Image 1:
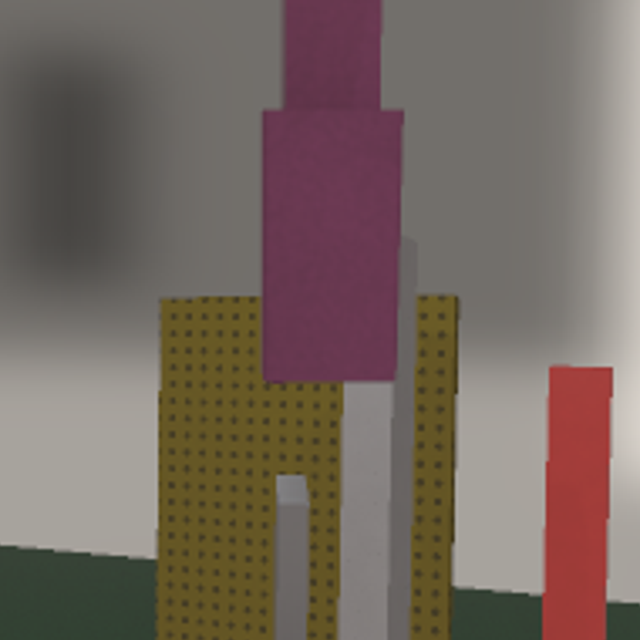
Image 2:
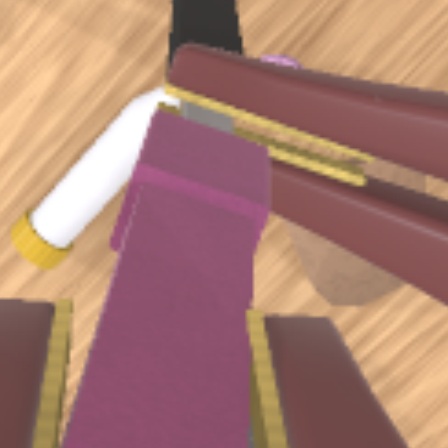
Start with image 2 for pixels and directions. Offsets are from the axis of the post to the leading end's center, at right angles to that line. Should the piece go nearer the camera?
No
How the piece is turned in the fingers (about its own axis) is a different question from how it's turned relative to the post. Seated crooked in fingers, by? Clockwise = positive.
+15°
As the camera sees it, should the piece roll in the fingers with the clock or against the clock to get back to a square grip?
against the clock
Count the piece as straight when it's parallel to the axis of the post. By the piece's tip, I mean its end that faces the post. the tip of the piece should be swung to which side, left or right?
left
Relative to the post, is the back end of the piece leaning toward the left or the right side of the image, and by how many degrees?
Toward the left side, 3 degrees
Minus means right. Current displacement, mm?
1.2 mm
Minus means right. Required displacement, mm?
-1.2 mm
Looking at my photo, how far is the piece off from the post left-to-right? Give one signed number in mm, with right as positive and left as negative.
-1.2 mm
